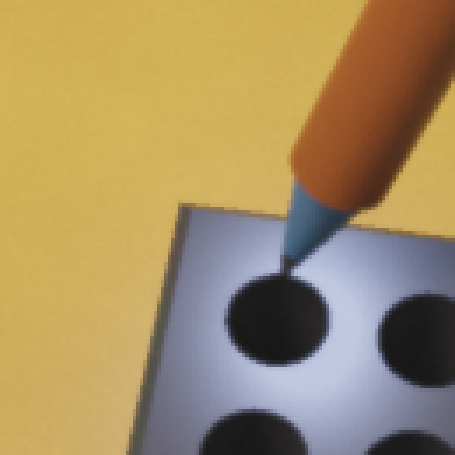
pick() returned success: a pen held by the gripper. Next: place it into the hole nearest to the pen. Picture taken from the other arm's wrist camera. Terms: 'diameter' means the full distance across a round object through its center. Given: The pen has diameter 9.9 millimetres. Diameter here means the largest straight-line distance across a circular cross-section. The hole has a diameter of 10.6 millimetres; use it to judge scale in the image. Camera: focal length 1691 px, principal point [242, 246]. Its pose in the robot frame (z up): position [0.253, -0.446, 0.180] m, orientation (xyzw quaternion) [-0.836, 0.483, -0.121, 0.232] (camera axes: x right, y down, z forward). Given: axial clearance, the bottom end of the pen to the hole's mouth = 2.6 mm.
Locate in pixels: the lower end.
[283, 273]

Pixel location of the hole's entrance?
[277, 319]

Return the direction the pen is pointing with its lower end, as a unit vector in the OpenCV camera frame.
[-0.32, 0.63, 0.70]

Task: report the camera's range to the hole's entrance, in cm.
16.8 cm

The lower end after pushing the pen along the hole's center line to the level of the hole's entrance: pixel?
[283, 286]

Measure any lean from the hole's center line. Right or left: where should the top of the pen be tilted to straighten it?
left

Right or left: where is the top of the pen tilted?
right

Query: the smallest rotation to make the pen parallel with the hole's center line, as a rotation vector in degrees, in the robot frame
[-12, -20, 0]

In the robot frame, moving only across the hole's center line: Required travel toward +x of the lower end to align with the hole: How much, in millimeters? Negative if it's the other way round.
-4

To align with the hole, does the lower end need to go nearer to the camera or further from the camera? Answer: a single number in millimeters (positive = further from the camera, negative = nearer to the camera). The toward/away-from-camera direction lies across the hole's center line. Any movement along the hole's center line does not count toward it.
-4

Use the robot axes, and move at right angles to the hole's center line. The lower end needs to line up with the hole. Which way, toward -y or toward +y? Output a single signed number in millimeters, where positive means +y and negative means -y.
-1

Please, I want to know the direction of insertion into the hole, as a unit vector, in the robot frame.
[0.00, 0.00, -1.00]

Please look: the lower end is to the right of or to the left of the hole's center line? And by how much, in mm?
1 mm right

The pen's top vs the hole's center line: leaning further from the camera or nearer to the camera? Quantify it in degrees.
12 deg further

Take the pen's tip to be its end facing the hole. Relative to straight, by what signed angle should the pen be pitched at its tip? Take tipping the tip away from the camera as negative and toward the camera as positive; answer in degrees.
-12°

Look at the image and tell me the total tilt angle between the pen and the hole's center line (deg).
23
